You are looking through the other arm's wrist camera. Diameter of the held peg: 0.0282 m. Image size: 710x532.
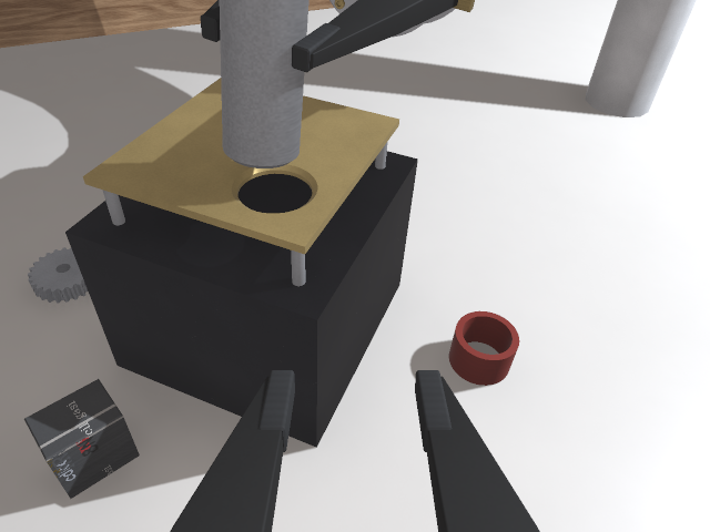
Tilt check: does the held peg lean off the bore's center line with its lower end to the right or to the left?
Left
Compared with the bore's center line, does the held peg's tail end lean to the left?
No
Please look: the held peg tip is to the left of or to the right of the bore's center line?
Left
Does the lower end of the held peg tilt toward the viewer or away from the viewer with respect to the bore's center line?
Toward
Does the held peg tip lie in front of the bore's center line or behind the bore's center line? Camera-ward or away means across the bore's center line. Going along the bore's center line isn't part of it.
Behind
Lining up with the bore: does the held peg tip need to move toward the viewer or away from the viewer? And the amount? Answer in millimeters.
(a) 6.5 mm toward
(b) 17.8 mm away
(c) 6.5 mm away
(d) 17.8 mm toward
a
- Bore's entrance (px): (275, 187)
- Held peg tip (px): (261, 153)
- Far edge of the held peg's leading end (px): (260, 139)
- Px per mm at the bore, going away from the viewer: 1.5
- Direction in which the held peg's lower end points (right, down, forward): [-0.12, 0.80, 0.59]
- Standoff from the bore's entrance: 10.9 mm
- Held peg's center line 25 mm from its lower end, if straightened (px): (256, 90)
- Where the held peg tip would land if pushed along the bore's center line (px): (263, 177)
